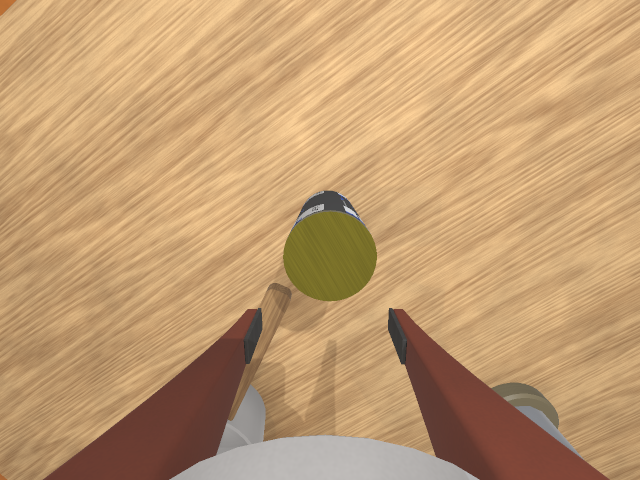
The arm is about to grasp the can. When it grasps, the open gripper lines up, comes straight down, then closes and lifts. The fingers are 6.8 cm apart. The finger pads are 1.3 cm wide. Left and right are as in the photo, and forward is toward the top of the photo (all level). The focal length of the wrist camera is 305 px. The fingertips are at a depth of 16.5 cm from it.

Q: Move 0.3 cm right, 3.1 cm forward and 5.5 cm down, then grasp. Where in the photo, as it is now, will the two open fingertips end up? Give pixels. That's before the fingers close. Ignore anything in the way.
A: (280, 238) and (379, 237)

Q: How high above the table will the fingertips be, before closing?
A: 9.4 cm

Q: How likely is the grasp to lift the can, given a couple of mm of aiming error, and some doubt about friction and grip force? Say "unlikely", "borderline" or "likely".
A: likely
